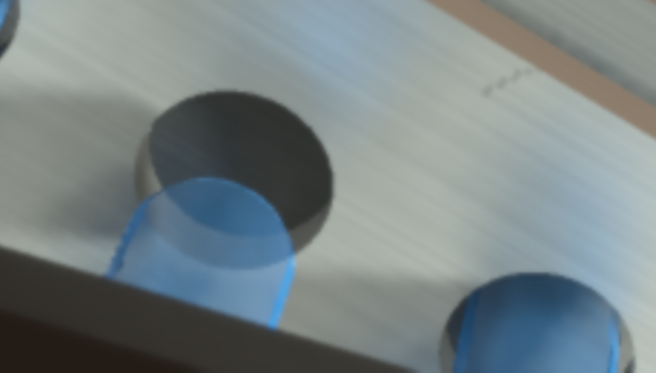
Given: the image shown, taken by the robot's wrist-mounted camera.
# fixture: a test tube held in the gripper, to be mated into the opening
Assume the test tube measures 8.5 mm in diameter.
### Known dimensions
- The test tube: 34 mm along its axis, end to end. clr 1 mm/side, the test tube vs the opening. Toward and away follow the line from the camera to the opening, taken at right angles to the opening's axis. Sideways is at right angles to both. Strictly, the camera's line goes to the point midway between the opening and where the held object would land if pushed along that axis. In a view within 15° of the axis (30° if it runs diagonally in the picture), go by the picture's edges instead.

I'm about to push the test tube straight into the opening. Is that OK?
Yes. It's lined up and straight, so push it straight in.
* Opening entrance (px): (233, 181)
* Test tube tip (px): (212, 247)
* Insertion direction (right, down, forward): [0.03, -0.31, 0.95]
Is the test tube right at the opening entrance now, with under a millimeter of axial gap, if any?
No
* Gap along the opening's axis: 7 mm
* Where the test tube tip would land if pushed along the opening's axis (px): (238, 180)
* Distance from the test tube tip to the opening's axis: 0 mm
